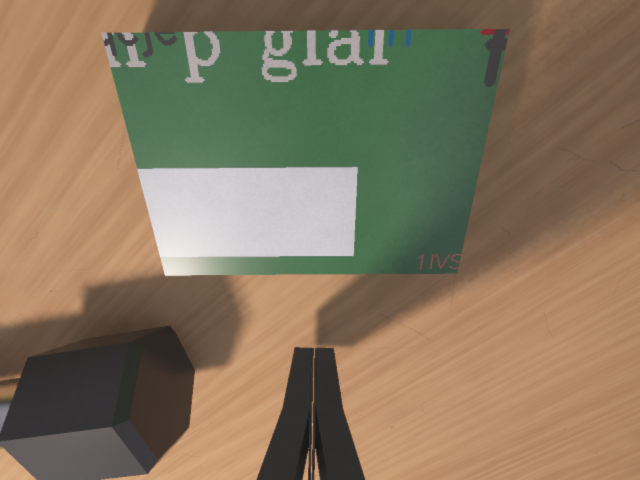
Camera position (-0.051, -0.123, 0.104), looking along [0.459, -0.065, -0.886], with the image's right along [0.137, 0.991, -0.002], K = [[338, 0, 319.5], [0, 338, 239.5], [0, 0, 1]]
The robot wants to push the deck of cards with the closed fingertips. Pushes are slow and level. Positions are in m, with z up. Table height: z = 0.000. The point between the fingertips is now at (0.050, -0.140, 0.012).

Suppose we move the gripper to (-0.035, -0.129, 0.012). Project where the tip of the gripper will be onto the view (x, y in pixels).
(306, 132)

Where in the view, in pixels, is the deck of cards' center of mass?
(309, 163)

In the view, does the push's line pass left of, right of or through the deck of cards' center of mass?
Through it

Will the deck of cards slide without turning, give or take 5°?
Yes.

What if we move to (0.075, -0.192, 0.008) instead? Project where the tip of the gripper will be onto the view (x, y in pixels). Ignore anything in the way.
(204, 410)

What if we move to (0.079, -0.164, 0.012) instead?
(266, 419)

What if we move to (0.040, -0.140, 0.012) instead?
(309, 345)

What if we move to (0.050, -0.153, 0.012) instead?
(279, 369)
